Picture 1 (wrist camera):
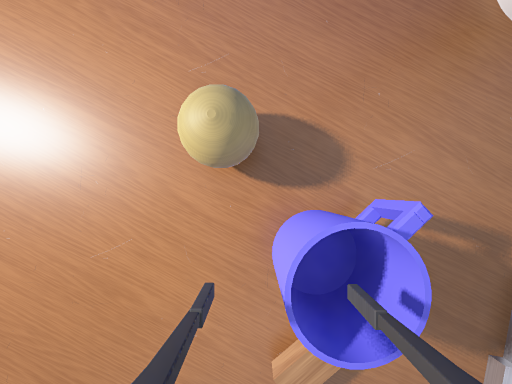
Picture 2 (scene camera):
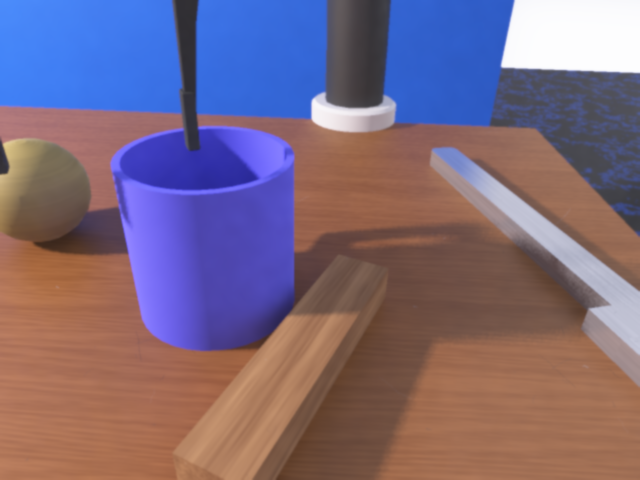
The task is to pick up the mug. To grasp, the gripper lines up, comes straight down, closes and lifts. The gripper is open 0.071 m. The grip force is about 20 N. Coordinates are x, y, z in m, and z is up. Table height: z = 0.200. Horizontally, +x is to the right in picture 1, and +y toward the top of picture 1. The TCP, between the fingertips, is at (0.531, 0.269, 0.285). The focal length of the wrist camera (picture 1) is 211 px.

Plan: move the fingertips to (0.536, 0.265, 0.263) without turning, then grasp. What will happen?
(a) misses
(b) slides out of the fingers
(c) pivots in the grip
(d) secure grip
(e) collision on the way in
d

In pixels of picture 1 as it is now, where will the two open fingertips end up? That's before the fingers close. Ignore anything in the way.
(228, 281) and (339, 282)

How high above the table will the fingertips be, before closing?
0.063 m
